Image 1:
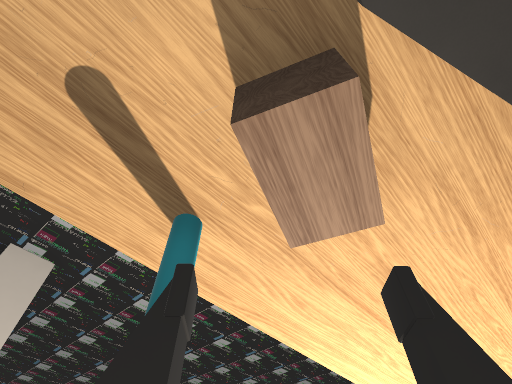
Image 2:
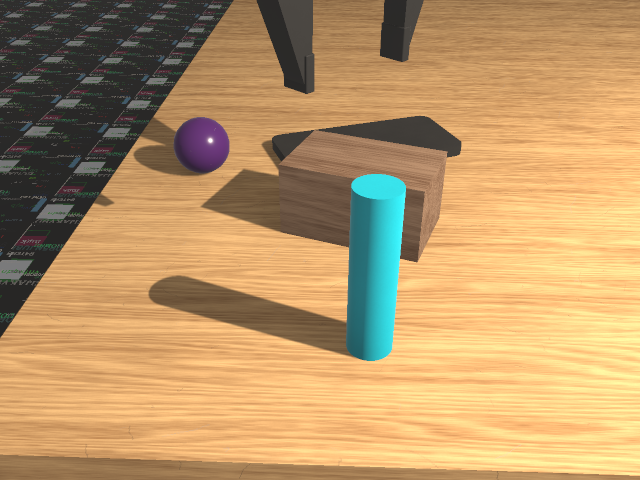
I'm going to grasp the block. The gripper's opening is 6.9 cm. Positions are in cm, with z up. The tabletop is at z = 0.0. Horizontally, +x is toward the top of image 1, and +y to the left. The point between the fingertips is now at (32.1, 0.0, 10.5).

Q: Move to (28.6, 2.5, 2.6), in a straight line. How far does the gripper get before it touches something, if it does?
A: About 6.5 cm
